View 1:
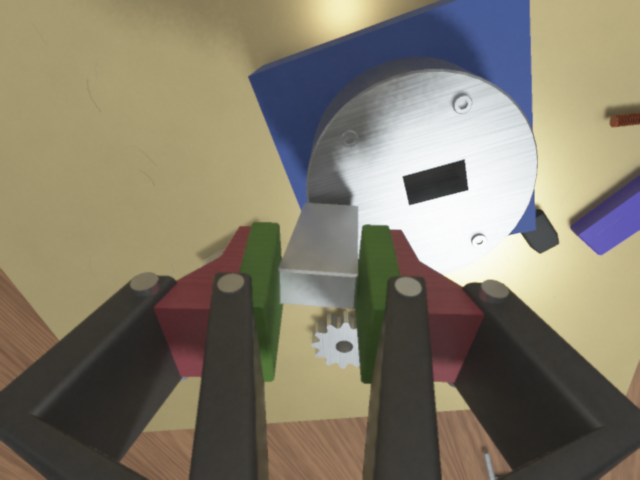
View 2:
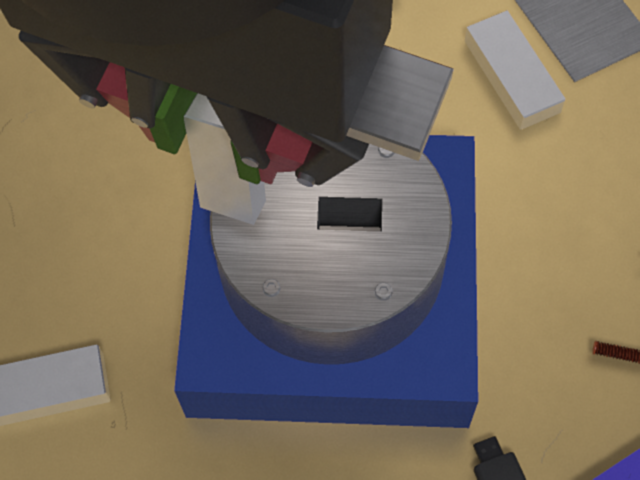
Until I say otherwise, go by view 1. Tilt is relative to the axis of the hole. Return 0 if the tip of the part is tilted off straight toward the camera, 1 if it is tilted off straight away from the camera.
1

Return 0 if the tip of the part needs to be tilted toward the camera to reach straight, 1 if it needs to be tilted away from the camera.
0

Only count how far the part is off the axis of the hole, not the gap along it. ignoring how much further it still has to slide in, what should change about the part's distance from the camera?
make it closer

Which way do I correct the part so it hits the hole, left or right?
right

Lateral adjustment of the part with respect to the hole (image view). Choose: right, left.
Right

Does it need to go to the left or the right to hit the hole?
right

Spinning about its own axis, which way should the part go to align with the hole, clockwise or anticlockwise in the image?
It should go anticlockwise.

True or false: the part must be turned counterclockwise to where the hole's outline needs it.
True
